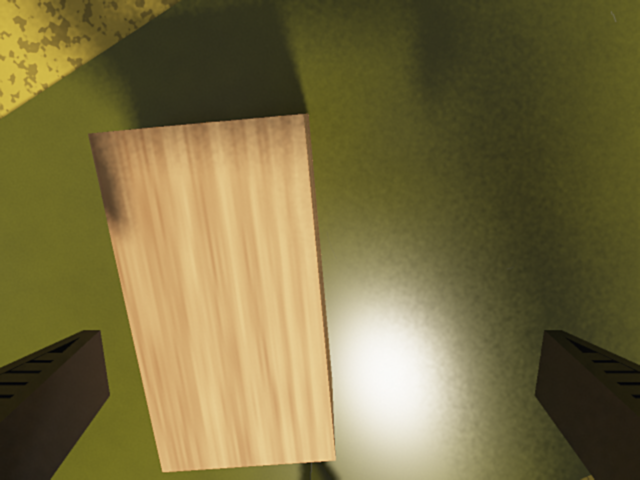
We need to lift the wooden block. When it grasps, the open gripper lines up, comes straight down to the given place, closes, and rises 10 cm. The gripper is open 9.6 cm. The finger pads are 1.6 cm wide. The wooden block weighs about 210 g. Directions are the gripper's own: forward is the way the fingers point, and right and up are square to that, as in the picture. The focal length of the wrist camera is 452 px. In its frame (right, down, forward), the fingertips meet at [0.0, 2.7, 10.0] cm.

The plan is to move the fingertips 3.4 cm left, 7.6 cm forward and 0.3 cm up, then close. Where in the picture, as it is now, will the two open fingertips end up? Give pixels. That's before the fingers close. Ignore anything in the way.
[107, 250] and [358, 250]

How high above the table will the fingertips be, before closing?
1.4 cm

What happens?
It's held firmly, and lifts cleanly.

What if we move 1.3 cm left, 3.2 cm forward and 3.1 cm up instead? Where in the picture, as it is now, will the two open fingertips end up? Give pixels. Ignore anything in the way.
[99, 198] and [452, 198]

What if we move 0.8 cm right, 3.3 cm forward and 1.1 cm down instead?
[188, 337] and [510, 337]

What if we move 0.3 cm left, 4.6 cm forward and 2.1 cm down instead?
[168, 344] and [457, 344]
